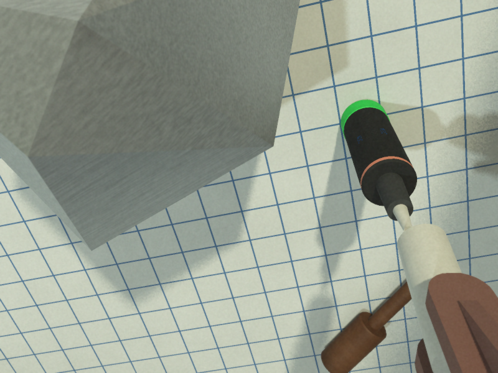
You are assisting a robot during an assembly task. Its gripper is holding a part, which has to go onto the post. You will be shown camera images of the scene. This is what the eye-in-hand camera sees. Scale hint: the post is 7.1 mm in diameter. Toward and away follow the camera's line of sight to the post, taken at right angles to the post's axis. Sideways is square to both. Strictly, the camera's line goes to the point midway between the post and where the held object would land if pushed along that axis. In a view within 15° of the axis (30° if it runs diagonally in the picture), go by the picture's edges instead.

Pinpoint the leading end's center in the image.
(421,241)
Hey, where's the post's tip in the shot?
(408,230)
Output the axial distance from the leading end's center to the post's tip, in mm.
7
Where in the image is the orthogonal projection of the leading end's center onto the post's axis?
(415,248)
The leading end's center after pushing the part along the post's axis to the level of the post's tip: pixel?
(413,223)
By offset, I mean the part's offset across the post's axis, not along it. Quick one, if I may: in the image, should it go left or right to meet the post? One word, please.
left
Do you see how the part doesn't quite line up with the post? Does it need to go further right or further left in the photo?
It needs to go further left.
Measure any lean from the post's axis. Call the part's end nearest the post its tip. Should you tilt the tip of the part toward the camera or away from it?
away
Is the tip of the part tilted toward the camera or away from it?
toward
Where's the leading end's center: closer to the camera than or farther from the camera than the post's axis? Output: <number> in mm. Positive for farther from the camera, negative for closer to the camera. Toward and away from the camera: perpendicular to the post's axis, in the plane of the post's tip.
-1
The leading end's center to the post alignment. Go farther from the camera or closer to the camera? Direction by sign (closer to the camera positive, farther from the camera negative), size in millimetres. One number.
-1
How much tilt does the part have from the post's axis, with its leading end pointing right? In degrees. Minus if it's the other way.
+3
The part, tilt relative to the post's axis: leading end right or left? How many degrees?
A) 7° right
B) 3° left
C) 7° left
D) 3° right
D
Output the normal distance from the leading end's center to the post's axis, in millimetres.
2
